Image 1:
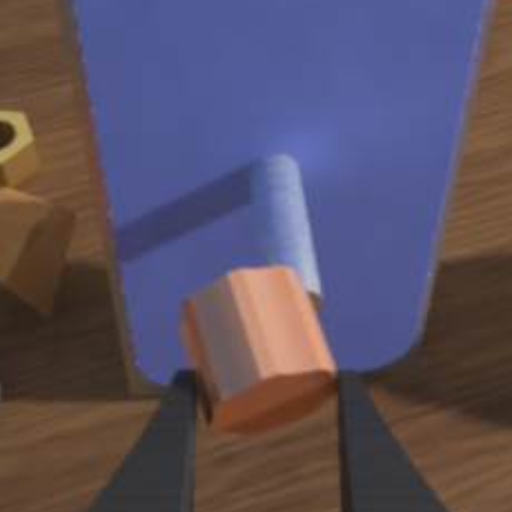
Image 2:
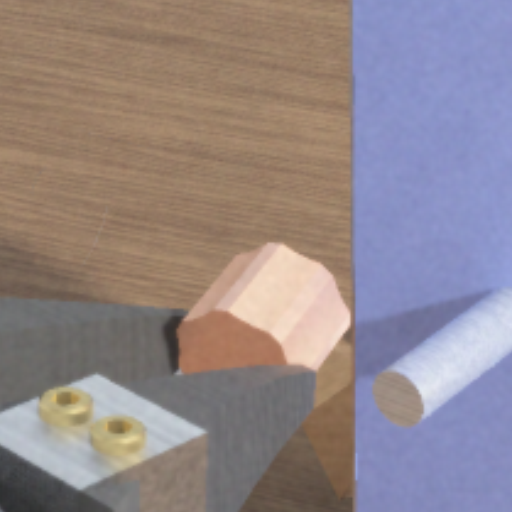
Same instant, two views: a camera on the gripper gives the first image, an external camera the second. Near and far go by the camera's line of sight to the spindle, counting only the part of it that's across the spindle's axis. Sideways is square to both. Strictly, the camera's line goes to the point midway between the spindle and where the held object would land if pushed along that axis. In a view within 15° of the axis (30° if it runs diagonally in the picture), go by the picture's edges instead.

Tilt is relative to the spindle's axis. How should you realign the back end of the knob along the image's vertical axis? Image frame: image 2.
Tilt it up

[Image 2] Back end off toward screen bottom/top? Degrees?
Toward screen bottom, 13.8°

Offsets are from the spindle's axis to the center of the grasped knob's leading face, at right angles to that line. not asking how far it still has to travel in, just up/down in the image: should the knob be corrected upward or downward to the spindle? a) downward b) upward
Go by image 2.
a

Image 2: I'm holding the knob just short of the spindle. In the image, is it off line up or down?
up

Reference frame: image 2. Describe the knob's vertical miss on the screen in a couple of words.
Too far up
